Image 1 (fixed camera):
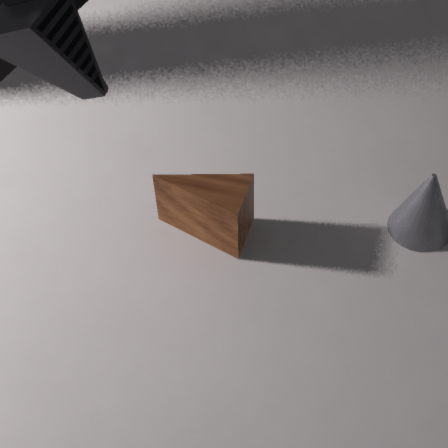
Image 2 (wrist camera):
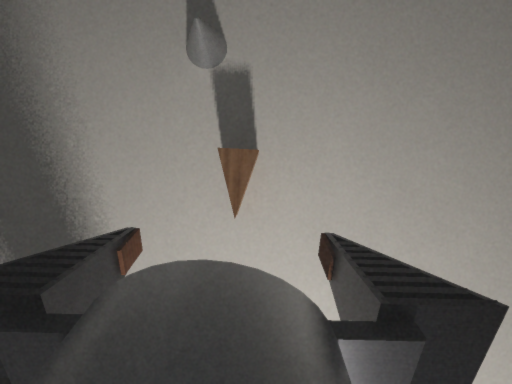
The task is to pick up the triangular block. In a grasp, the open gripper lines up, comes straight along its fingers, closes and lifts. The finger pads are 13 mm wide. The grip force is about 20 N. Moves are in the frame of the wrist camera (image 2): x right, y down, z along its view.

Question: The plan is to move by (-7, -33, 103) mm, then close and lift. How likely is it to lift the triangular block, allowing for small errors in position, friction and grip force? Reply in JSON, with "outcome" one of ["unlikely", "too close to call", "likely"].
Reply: {"outcome": "unlikely"}

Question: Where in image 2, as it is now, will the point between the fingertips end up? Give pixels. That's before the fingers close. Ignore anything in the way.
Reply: (234, 182)

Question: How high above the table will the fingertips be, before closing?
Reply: 43 mm
